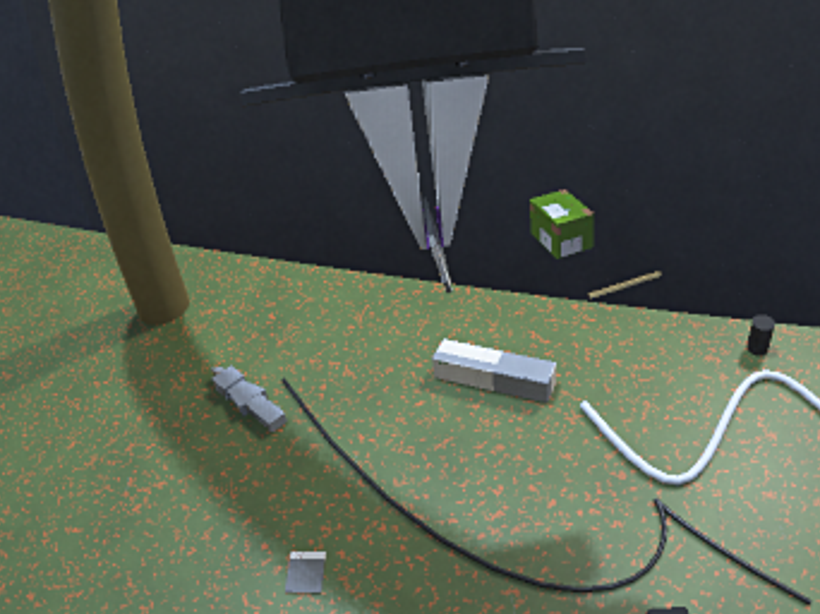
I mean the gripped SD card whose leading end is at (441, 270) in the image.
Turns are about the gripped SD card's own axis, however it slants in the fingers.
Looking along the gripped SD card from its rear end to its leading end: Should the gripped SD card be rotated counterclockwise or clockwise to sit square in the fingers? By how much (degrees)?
counterclockwise, 10.3°
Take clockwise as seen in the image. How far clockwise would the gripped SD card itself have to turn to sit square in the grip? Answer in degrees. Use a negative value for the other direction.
10.3
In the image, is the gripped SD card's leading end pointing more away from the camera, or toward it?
toward
